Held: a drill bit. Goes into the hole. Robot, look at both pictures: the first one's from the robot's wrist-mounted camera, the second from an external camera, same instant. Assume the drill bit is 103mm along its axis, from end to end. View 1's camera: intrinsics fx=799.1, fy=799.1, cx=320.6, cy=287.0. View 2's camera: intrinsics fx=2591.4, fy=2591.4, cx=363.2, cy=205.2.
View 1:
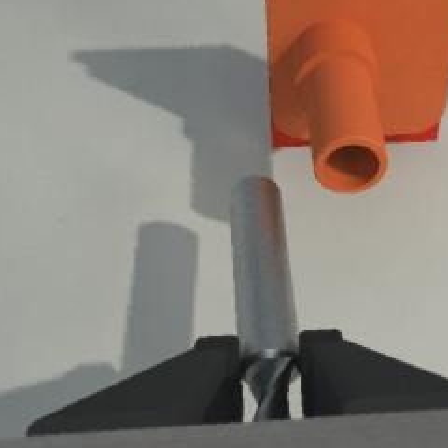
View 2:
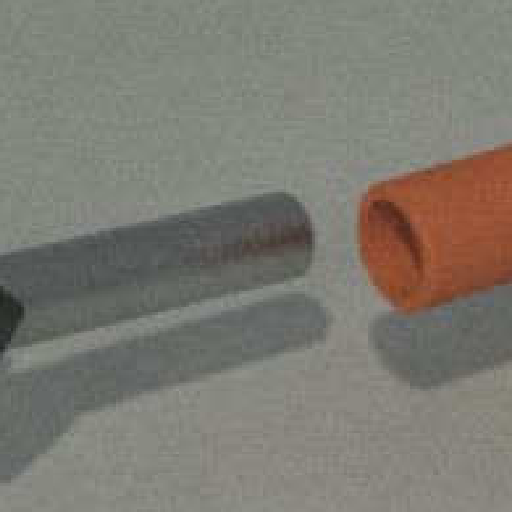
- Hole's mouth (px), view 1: [351, 167]
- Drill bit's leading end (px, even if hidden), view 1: [255, 193]
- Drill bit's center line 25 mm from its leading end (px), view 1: [263, 281]
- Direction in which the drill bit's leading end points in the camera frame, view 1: [-0.11, -0.71, 0.69]
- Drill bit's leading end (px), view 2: [295, 232]
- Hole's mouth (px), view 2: [392, 249]
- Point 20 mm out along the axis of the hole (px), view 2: [238, 296]
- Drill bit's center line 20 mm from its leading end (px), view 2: [148, 267]
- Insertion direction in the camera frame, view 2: [0.83, -0.24, 0.50]
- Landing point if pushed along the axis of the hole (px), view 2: [298, 231]
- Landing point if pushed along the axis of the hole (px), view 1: [255, 191]
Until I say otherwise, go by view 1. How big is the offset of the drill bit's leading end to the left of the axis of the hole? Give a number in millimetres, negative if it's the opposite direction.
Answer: 19.7
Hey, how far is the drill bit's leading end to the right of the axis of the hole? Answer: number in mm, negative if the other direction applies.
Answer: -19.7
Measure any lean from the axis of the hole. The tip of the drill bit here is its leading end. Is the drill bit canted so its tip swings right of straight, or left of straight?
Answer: Left
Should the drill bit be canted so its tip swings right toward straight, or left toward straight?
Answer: Right
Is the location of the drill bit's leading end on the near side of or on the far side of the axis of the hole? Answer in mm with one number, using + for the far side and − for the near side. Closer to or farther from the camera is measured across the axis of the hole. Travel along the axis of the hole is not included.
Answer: 3.8
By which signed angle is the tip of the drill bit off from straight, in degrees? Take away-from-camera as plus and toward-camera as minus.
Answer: +4°
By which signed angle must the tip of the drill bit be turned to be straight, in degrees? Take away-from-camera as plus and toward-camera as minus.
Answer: -4°
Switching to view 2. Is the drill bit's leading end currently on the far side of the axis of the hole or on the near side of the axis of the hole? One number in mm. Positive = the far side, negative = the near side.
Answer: 19.4
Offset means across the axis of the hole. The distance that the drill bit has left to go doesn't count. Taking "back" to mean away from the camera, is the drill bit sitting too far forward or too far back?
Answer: too far back
